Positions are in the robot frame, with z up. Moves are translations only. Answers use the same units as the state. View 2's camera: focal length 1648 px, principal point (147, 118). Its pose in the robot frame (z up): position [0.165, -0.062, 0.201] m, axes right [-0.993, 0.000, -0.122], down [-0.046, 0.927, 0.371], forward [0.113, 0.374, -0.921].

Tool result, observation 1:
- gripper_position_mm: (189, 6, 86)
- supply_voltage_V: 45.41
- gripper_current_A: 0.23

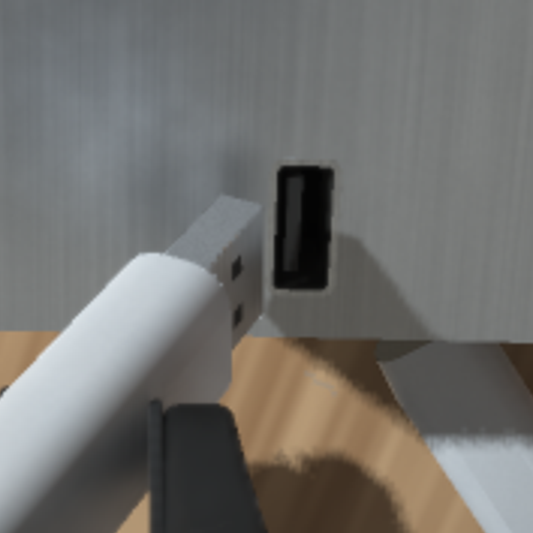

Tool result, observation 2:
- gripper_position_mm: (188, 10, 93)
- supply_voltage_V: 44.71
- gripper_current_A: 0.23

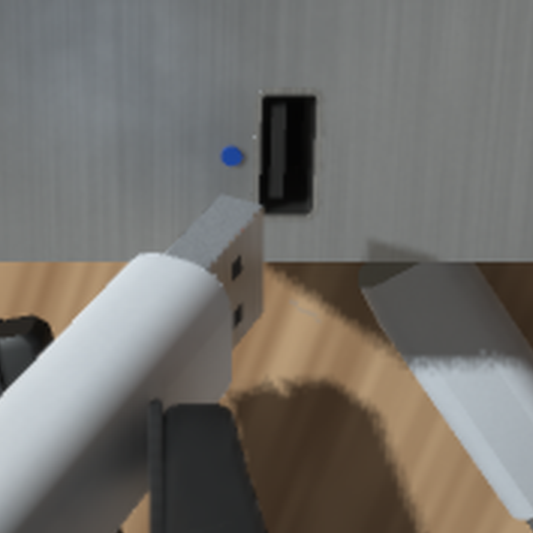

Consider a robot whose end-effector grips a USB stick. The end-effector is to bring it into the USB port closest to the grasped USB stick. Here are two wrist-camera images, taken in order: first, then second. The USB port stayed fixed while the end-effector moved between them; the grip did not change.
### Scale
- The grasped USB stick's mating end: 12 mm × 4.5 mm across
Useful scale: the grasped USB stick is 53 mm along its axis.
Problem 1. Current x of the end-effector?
188

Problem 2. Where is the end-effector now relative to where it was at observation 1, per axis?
(-1, 4, 7)

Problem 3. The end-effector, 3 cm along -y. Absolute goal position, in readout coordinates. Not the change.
(188, -20, 93)

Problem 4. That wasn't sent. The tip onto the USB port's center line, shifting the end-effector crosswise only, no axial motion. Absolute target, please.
(183, 5, 92)
